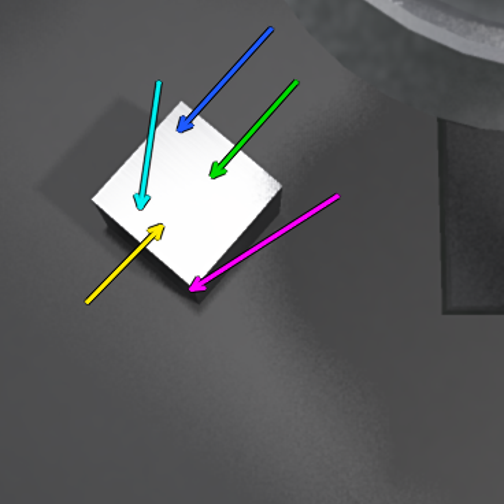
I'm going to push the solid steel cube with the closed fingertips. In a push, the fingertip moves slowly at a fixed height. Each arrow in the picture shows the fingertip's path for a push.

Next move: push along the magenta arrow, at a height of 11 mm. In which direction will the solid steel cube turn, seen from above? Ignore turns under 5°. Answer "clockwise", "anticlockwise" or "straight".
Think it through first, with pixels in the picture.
The push goes from (337, 196) to (191, 289).
In the picture, it goes mostly left.
The center of mass is at (190, 206). Projected to the push's height, it's at (191, 212).
The push's line passes below the center of mass.
Pushing left, below the center of mass, turns it clockwise.
Answer: clockwise
